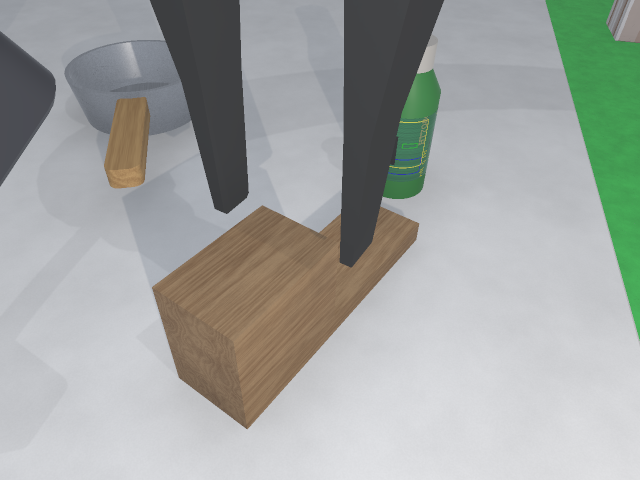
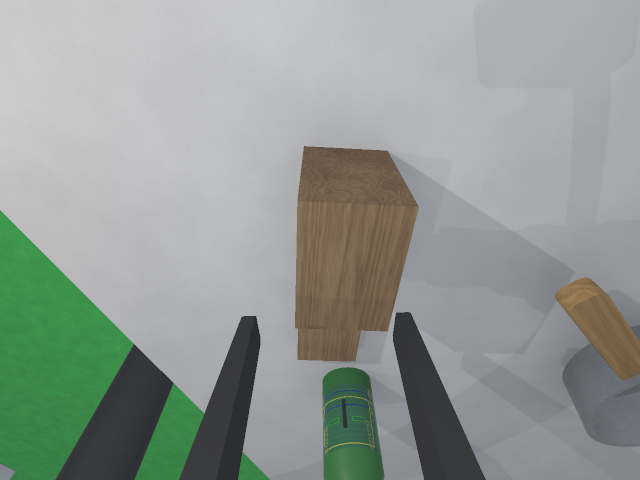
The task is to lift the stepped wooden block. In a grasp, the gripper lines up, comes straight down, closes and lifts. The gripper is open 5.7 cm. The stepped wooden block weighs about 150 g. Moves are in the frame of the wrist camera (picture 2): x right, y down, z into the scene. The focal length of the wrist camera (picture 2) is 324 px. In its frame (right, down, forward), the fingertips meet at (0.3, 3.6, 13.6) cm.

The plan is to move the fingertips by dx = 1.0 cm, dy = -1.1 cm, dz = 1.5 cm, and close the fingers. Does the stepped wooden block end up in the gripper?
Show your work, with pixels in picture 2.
Open fingertips: (285, 295) and (408, 292)
Their height above the table: 5.9 cm
Way in: clear.
The fingers overlap it by 0.6 cm from their tips.
Width at the pads: 4.5 cm
Once gripped, the pads press on it about 5° from head-on.
Weight: about 150 g
Center of mass: (339, 256), 0.3 cm horizontally from the middle of where it's gripped
The pads can hold that.
Answer: Yes.
